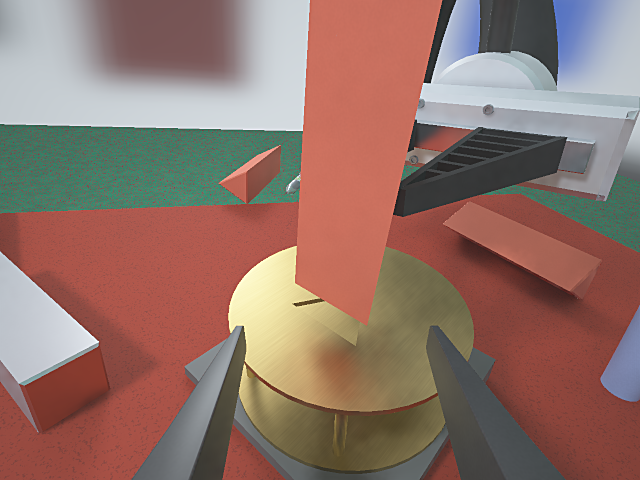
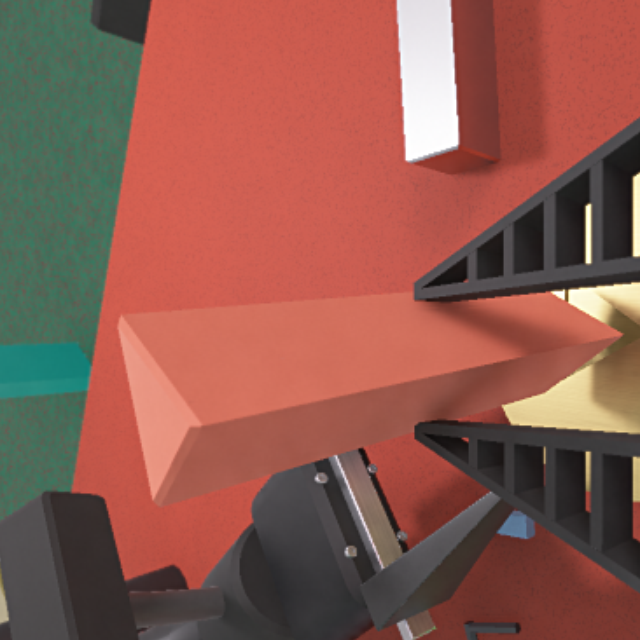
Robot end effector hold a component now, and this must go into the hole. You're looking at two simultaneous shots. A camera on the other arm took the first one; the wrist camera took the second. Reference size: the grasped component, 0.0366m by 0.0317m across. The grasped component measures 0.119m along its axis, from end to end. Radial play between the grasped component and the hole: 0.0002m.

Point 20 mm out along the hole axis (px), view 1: (340, 276)
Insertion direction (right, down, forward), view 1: [-0.03, 0.85, 0.53]
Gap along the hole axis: 13 mm
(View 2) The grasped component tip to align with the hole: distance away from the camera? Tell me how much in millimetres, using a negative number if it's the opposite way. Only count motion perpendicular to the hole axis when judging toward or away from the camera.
0
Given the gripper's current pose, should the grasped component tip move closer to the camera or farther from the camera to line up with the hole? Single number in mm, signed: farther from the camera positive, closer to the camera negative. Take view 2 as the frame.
0
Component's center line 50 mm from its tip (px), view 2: (449, 359)
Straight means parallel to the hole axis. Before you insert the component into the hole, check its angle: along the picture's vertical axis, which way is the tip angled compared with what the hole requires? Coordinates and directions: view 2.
Up
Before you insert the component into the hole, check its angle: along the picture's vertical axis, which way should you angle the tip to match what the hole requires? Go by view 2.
Down
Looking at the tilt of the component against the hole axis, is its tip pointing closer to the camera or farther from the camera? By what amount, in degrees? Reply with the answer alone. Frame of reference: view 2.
Closer, 2°
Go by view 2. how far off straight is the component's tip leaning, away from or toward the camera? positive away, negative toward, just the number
-2°
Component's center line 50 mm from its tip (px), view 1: (359, 189)
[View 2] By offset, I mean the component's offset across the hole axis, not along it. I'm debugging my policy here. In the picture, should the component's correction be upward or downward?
Upward
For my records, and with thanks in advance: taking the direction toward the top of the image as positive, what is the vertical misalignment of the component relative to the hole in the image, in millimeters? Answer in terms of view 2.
-2 mm
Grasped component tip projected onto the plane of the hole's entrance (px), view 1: (341, 313)
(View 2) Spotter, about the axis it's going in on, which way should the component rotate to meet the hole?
Clockwise
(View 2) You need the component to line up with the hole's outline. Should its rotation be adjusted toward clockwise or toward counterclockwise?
It should be adjusted toward clockwise.
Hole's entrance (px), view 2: (590, 329)
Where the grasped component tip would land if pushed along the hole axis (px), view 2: (589, 335)
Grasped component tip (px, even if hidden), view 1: (342, 291)
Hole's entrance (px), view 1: (337, 311)
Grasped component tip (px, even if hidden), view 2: (567, 336)
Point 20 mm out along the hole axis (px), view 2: (554, 330)
